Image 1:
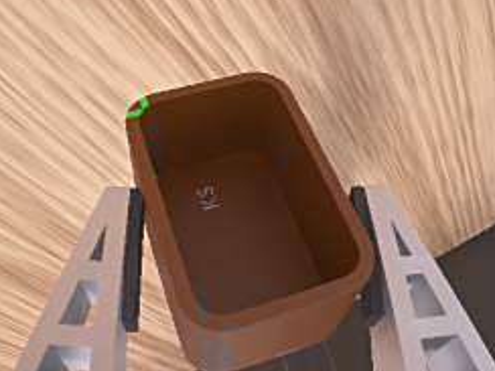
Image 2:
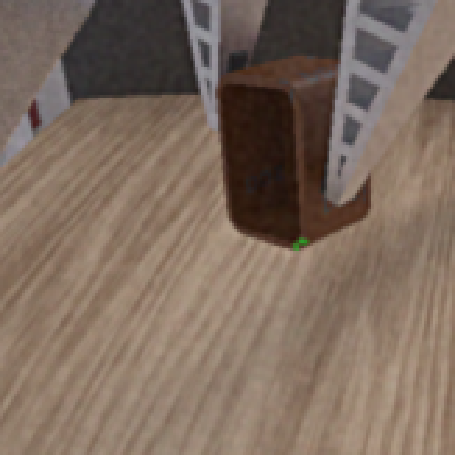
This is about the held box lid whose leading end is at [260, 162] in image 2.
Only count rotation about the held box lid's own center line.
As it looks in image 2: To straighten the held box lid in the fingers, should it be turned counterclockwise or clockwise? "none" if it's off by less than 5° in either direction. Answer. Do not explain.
Clockwise
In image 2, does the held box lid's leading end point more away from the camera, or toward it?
Toward
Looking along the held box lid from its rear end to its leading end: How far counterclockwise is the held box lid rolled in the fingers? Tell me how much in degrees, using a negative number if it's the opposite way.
-17
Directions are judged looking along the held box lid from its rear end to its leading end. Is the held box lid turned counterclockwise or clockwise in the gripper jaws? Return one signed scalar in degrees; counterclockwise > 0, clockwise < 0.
-17
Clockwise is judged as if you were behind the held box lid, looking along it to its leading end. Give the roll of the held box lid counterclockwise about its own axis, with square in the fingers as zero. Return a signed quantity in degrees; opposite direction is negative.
-17
